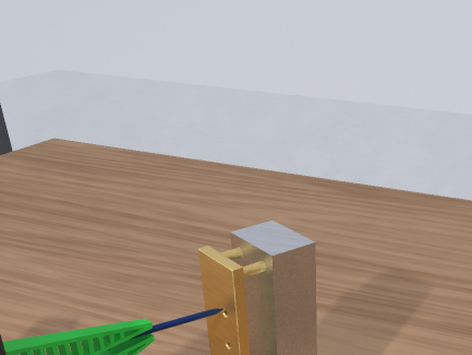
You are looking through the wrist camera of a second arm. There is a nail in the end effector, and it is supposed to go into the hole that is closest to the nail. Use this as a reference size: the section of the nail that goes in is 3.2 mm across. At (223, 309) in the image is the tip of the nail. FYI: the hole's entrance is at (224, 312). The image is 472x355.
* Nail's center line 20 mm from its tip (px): (185, 319)
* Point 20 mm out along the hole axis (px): (187, 325)
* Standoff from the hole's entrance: 0.2 mm
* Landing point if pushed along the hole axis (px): (223, 308)
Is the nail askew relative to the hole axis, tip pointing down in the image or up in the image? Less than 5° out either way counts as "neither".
neither
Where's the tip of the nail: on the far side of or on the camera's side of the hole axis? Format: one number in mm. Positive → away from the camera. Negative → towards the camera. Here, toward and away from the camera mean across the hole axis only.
-0.3
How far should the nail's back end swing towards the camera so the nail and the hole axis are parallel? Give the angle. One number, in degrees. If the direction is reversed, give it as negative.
-2.3
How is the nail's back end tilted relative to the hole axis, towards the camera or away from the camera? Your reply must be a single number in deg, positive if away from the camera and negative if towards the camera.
-2.3
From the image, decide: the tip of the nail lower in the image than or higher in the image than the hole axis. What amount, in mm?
Higher, 1.8 mm
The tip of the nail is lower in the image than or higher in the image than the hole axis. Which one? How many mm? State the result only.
Higher, 1.8 mm
